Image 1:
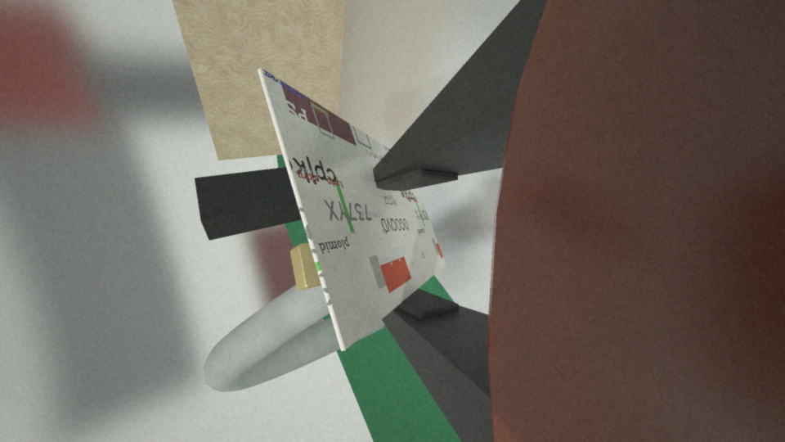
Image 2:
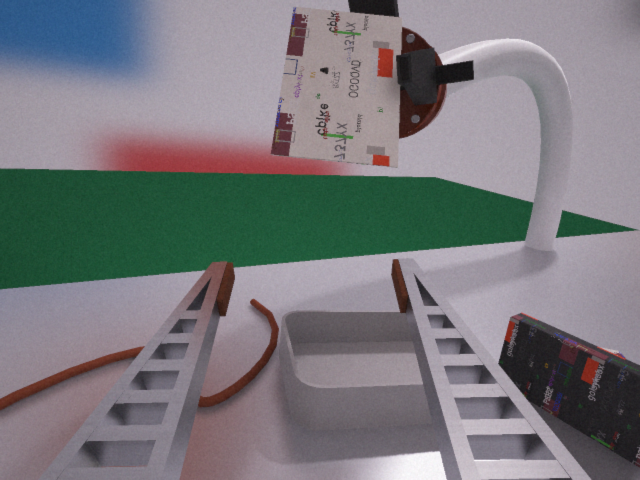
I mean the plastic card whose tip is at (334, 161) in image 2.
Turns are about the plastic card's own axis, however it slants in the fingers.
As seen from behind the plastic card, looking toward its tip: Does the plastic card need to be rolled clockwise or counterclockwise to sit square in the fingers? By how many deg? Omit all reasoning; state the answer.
Clockwise, 19.9°
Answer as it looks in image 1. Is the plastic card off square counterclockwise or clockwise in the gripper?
Counterclockwise
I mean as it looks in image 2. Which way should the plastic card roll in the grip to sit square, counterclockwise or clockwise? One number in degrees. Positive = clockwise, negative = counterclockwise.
-19.9
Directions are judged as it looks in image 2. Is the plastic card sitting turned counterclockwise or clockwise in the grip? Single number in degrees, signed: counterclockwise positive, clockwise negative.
-19.9
